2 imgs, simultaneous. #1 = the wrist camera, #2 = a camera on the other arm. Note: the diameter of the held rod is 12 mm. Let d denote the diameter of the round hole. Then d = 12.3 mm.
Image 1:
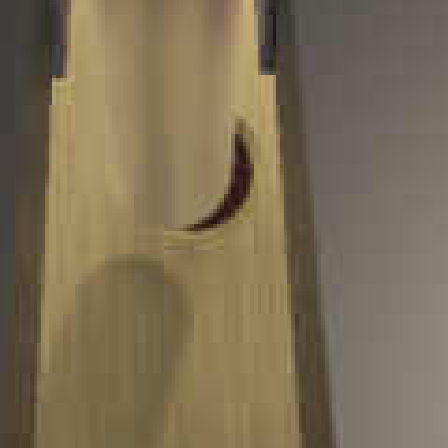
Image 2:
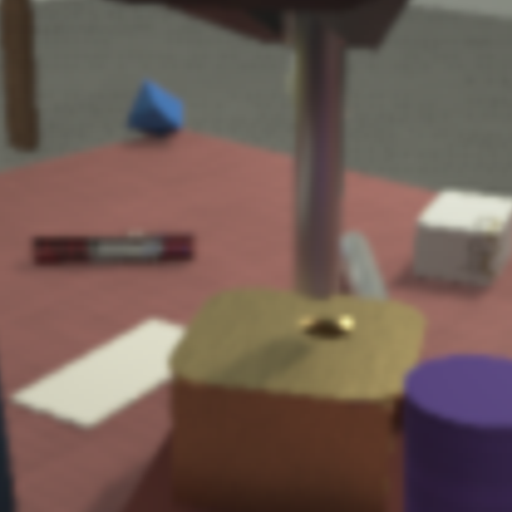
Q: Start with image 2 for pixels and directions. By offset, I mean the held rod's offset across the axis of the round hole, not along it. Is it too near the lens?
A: Yes

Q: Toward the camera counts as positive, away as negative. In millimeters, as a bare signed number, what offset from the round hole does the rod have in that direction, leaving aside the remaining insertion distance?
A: 3

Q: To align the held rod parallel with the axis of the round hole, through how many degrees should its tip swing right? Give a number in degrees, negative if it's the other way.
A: 0
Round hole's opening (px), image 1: [194, 168]
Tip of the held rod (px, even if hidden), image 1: [170, 170]
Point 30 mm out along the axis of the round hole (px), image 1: [197, 65]
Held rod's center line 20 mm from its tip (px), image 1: [168, 101]
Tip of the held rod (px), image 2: [316, 294]
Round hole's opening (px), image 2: [326, 327]
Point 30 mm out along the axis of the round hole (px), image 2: [330, 214]
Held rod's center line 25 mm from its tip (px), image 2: [318, 198]
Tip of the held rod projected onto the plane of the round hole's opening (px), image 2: [314, 331]
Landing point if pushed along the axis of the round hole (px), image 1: [170, 200]
